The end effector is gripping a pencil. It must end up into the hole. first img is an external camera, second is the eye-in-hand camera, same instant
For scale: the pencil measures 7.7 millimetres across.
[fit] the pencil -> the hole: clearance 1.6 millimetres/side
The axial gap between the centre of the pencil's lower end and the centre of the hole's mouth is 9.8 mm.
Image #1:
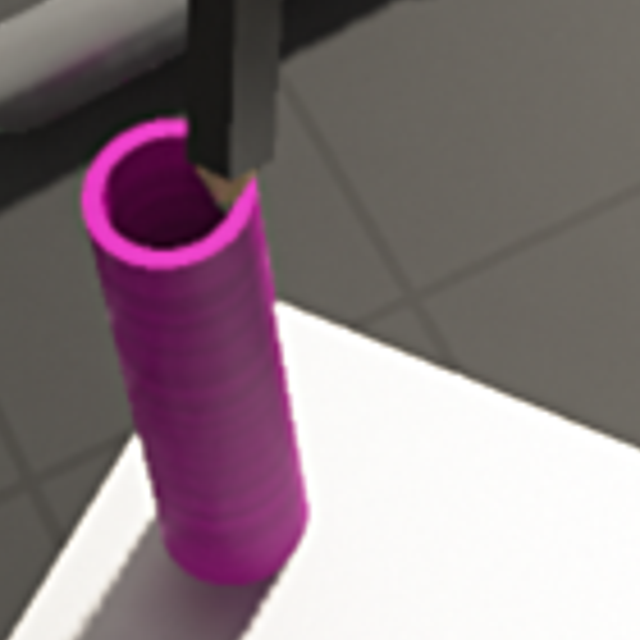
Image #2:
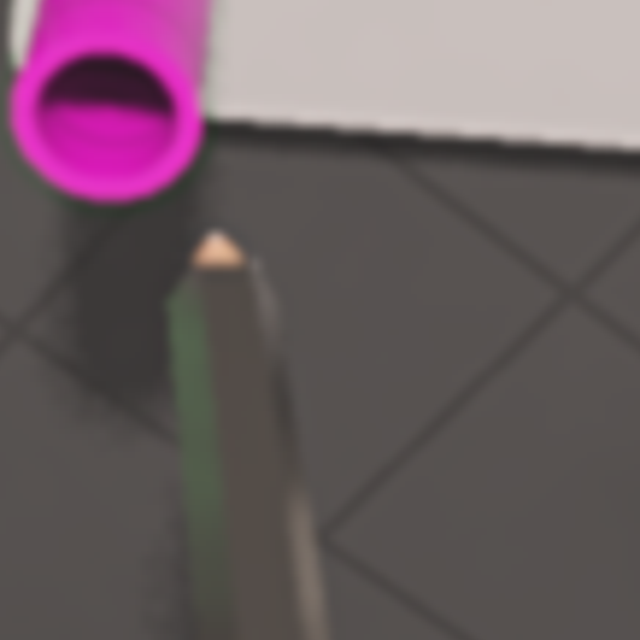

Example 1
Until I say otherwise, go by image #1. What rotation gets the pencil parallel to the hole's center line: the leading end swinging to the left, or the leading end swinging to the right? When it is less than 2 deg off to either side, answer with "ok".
right

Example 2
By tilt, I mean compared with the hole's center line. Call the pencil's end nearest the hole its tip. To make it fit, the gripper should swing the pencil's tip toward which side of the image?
Right

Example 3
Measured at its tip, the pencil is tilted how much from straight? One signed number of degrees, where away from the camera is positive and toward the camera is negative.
+2°

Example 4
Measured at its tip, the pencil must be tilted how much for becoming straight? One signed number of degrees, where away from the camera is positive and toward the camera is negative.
-2°

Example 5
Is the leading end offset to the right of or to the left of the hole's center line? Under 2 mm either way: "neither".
right

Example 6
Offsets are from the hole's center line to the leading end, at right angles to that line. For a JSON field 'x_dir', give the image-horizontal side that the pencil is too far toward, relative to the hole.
right

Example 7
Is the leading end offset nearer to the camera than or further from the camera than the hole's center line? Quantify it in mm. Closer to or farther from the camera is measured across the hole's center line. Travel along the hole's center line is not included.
nearer, 8.9 mm

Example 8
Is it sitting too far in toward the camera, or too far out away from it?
Too far in toward the camera
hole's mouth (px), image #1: (169, 192)
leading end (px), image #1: (227, 207)
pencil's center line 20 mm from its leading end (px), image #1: (231, 61)
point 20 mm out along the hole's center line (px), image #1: (140, 50)
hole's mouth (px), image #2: (106, 115)
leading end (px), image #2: (215, 238)
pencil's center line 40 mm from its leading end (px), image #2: (251, 539)
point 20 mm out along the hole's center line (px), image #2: (82, 249)
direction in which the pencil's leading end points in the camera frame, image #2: [-0.11, -0.52, 0.85]
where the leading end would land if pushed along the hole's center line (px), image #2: (221, 174)
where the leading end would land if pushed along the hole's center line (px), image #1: (239, 274)
